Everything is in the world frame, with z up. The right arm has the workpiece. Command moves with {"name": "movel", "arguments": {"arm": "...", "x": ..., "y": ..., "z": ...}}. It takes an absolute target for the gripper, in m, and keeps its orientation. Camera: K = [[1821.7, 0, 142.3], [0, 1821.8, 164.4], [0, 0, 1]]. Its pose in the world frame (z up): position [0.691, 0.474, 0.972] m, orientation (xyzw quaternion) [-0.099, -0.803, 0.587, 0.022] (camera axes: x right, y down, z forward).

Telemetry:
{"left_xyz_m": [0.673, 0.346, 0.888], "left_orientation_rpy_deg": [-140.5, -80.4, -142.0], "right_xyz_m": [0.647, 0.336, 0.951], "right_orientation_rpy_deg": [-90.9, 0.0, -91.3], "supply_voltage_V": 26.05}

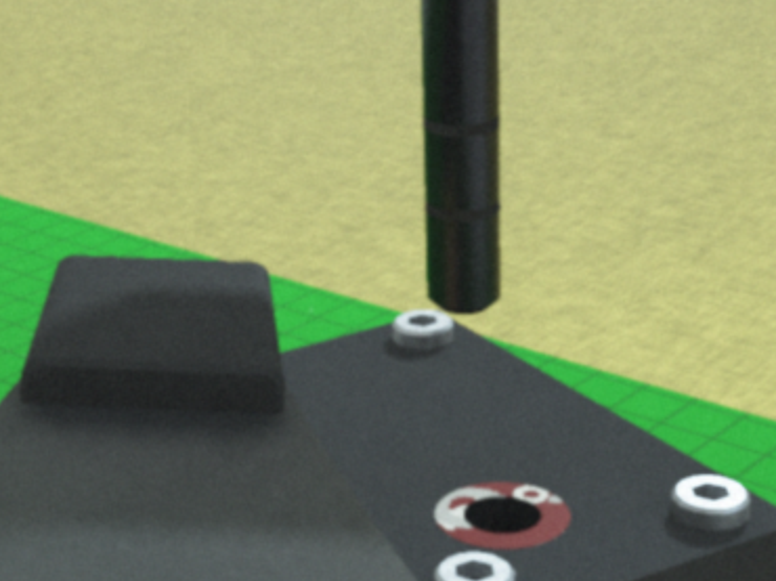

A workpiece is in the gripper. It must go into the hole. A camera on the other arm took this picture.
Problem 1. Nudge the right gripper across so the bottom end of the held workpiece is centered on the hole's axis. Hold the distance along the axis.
{"name": "movel", "arguments": {"arm": "right", "x": 0.644, "y": 0.335, "z": 0.951}}
